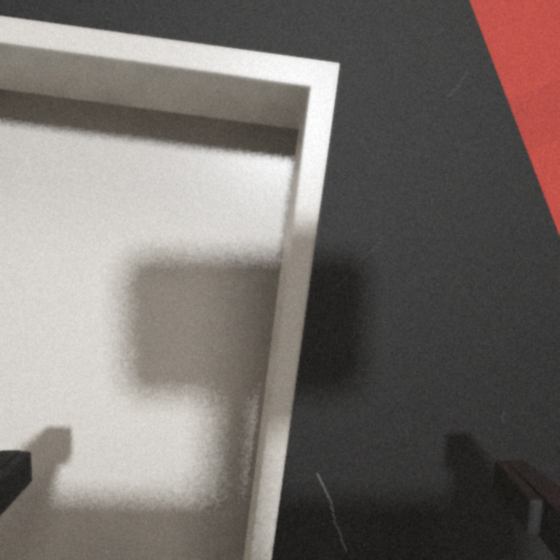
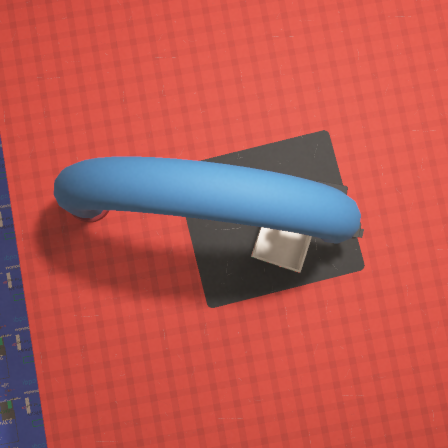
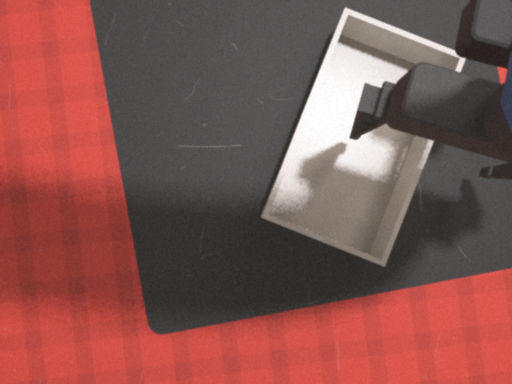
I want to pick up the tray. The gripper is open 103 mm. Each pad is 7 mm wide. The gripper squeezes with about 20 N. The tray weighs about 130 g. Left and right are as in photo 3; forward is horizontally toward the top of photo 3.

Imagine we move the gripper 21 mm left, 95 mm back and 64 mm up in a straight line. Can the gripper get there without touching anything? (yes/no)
yes
